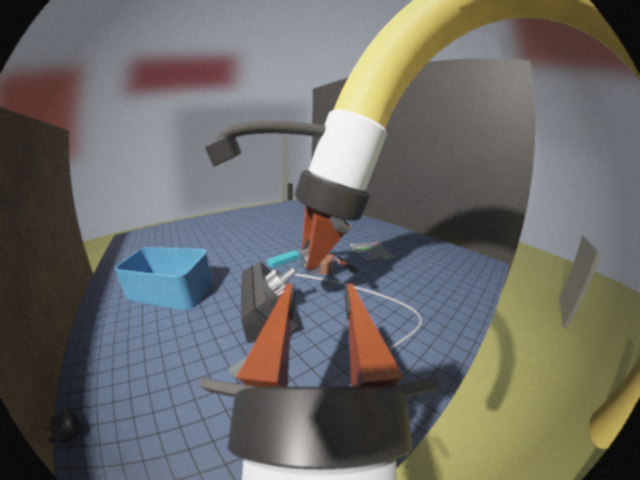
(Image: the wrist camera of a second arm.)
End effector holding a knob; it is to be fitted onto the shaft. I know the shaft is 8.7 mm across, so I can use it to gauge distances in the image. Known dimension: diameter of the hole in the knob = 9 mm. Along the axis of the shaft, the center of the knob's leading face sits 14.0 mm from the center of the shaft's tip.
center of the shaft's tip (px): (295, 270)
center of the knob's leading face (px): (304, 263)
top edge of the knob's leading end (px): (299, 252)
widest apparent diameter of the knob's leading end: 24 px
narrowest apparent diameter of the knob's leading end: 6 px
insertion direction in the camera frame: [-0.77, 0.64, 0.00]
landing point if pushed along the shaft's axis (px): (296, 270)
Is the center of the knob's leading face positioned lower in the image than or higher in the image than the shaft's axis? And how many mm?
lower, 1 mm
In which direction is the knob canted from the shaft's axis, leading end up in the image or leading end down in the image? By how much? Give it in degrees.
up, 17°
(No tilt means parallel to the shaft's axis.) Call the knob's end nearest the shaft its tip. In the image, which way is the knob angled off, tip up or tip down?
Tip up
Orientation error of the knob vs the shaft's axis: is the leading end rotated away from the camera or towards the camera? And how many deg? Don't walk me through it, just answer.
towards, 21°
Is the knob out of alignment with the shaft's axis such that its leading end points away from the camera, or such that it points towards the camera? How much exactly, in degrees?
towards, 21°
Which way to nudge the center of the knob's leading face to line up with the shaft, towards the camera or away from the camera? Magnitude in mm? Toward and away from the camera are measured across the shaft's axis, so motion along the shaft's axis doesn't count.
Unclear from this view: probably between 25 mm towards and 4 mm away. A closer look or another angle would help.
